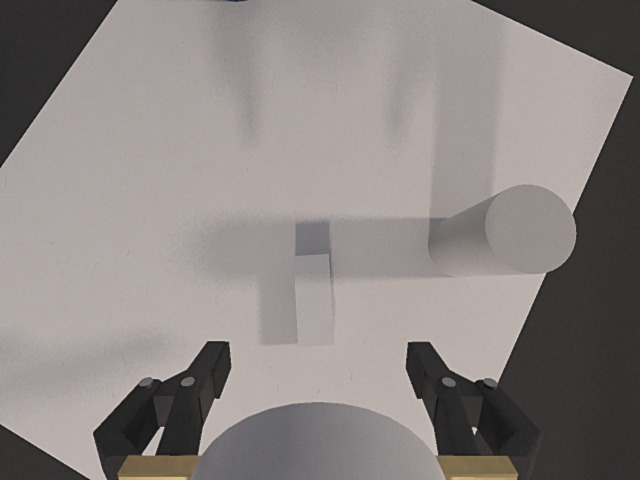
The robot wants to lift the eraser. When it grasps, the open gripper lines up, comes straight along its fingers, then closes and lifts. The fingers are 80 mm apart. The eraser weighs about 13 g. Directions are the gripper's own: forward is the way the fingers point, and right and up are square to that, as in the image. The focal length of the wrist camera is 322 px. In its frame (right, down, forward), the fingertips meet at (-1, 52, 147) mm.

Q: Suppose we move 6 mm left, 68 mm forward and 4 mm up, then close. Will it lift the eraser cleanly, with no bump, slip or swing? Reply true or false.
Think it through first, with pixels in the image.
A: Open fingertips: (247, 282) and (370, 282)
Their height above the table: 9 mm
Way in: clear.
The fingers overlap it by 7 mm from their tips.
Width at the pads: 23 mm
Once gripped, the pads press on it head-on.
Weight: about 13 g
Center of mass: (313, 299)
The pads can hold that.
Answer: true

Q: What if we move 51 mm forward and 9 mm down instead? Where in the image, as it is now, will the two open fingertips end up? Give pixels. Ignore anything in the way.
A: (253, 313) and (383, 314)

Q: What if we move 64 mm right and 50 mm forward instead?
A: (358, 301) and (490, 302)
